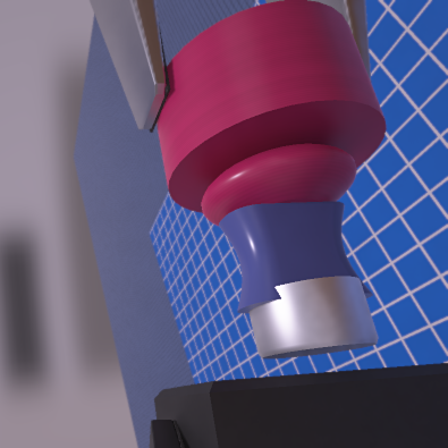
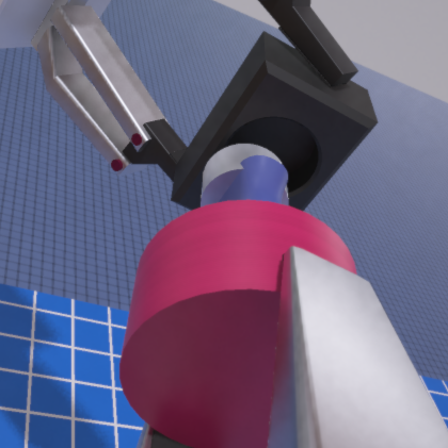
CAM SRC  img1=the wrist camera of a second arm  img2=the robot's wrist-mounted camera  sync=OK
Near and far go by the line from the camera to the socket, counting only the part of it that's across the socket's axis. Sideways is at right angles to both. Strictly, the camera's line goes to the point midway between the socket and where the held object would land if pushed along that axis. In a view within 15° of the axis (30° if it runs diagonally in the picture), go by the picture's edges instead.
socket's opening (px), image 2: (271, 160)
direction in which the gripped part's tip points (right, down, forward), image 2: [0.05, -0.60, 0.80]
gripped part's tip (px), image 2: (244, 177)
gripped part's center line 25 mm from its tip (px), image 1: (289, 251)

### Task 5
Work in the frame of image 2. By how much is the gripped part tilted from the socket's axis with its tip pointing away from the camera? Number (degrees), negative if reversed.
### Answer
1

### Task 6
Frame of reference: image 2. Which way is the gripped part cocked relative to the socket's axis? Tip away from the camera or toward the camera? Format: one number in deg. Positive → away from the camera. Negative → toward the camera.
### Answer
1
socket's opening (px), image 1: (280, 378)
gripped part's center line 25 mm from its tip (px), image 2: (244, 228)
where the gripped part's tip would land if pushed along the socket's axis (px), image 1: (321, 374)
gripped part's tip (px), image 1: (316, 351)

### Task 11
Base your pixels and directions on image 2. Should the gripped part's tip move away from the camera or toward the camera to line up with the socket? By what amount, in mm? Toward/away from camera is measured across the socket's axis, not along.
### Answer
2.4 mm toward

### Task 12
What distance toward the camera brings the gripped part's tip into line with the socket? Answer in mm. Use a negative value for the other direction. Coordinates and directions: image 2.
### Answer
2.4
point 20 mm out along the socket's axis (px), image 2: (273, 199)
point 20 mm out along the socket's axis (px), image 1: (263, 297)

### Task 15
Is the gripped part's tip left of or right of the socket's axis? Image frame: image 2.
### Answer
left

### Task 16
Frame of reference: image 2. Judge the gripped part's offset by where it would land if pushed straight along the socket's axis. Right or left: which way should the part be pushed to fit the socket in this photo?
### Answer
It should be pushed to the right.
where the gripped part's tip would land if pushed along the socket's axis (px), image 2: (244, 167)

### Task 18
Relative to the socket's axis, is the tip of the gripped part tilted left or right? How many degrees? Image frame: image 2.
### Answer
0°

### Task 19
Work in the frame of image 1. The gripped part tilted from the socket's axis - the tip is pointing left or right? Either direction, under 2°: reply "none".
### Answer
none

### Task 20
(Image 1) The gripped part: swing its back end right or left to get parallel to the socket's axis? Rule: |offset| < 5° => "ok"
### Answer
ok
